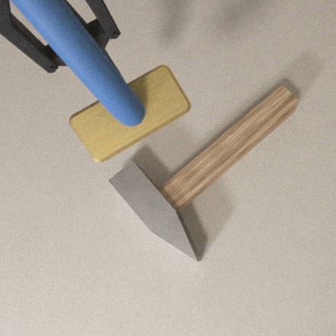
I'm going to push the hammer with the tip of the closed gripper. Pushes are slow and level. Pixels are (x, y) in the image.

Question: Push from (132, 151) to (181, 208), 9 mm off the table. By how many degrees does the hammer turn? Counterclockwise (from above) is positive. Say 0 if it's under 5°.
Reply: -14
